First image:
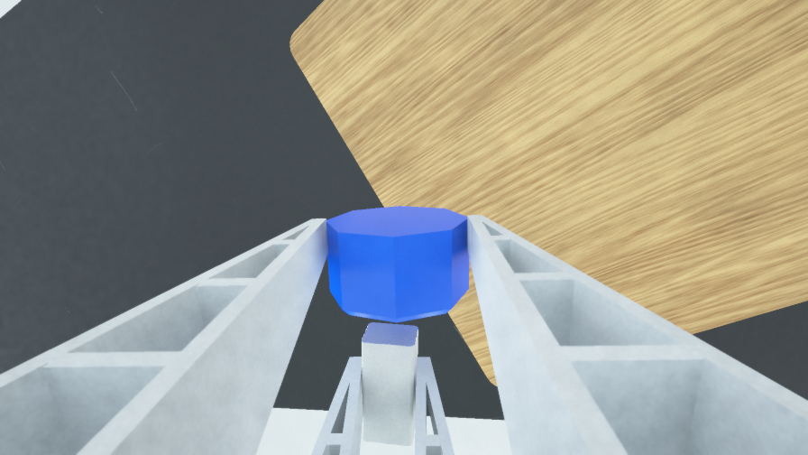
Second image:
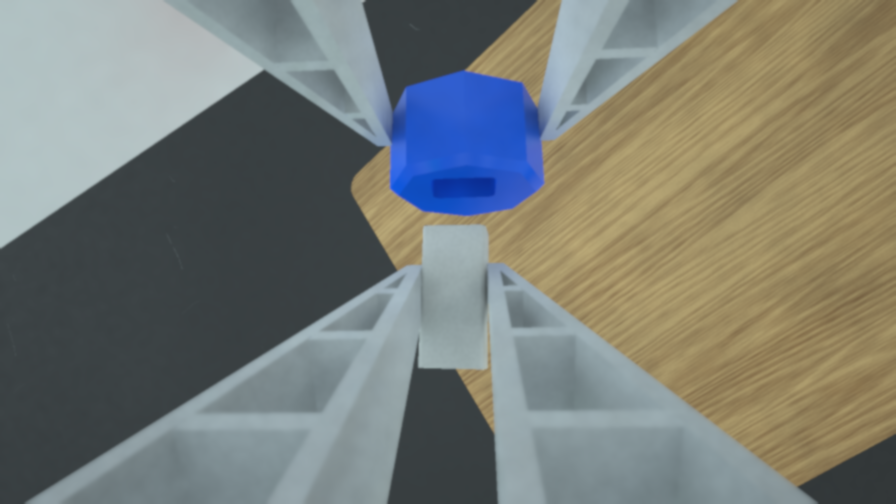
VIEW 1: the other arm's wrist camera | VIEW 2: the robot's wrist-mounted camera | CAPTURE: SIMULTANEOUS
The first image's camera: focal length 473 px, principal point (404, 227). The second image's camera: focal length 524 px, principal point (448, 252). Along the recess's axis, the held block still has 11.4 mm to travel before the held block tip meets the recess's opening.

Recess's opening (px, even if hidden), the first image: (396, 301)
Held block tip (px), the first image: (390, 333)
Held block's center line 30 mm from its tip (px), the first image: (390, 414)
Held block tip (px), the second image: (456, 230)
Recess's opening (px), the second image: (463, 188)
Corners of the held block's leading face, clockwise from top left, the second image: (422, 225), (485, 224), (489, 236), (431, 236)
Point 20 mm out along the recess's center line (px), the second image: (465, 259)
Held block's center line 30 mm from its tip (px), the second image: (454, 344)
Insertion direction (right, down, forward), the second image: [-0.02, -0.97, 0.26]
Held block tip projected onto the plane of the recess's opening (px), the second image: (455, 191)
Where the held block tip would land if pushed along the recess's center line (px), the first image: (389, 299)
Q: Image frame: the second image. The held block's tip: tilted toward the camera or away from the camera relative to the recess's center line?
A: Toward
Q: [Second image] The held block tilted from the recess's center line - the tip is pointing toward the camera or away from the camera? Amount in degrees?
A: Toward, 4°
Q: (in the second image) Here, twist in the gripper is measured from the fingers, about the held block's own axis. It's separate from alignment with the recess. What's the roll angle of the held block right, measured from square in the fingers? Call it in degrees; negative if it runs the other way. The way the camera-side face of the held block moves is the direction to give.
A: -5
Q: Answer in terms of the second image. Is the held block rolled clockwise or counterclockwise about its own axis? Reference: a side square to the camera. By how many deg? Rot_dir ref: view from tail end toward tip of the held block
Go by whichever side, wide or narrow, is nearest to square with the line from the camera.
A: Counterclockwise, 8°
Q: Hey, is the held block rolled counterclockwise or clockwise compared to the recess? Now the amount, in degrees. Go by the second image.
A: Counterclockwise, 6°
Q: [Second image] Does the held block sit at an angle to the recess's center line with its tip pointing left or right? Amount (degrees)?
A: Right, 2°
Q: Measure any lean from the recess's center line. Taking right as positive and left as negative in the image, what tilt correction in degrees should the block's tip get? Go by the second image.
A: -2°
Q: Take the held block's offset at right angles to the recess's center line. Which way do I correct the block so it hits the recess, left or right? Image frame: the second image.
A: right
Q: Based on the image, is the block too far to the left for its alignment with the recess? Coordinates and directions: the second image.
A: Yes
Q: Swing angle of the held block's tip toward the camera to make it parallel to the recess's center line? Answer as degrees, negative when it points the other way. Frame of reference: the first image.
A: -4
